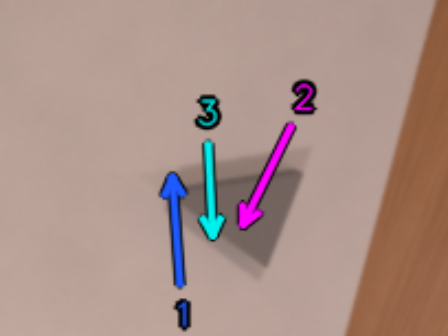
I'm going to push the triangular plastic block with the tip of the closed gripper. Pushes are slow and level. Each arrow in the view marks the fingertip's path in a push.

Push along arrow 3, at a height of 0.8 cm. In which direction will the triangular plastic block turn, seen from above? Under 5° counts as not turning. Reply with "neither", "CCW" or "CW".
CCW
